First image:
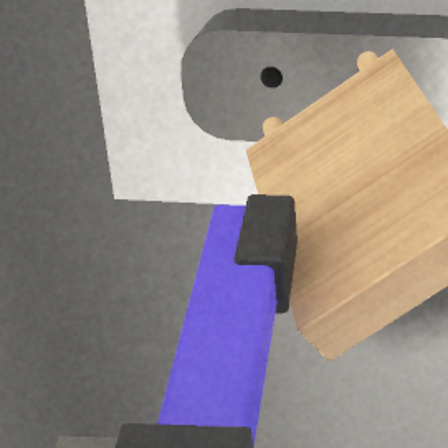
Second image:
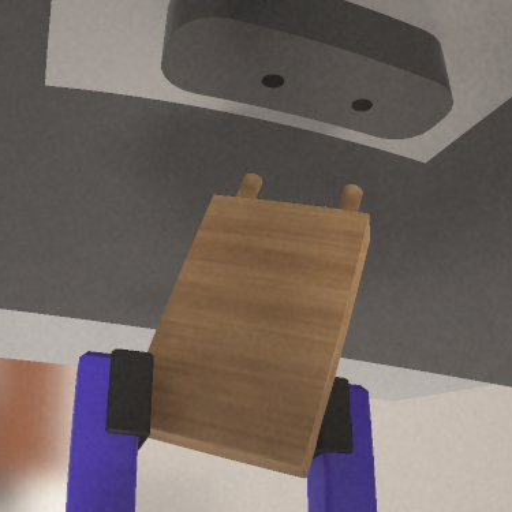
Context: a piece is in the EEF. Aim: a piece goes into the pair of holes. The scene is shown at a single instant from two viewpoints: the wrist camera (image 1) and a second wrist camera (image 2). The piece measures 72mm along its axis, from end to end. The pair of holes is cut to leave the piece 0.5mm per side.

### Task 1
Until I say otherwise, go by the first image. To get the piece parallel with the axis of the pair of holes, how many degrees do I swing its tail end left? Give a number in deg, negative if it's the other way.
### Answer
20
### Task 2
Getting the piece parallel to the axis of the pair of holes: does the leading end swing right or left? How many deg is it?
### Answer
Right, 20°
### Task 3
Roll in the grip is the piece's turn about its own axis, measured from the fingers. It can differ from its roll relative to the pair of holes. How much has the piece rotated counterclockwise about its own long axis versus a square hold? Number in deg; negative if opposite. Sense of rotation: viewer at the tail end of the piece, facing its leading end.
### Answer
32
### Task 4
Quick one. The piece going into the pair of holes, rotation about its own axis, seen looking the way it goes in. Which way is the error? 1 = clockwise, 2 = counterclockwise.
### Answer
2
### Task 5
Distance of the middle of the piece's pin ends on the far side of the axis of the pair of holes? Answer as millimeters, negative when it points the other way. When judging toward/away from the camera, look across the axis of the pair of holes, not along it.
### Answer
-7.1
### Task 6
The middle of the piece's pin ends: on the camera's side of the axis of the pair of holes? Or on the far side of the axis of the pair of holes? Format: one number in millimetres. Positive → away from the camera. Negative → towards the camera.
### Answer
-7.1
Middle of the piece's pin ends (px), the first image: (319, 93)
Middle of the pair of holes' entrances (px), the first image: (321, 79)
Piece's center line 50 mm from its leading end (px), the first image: (375, 211)
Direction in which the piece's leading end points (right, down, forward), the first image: [-0.25, -0.56, 0.79]
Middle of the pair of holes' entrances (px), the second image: (318, 92)
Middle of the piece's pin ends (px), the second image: (302, 183)
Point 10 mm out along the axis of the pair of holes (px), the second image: (320, 122)
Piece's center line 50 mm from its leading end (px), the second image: (245, 352)
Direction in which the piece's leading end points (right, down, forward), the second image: [0.31, -0.90, 0.32]
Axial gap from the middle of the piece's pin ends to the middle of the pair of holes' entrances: 26.1 mm
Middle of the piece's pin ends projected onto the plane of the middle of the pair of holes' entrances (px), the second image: (299, 103)
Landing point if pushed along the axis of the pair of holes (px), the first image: (332, 55)
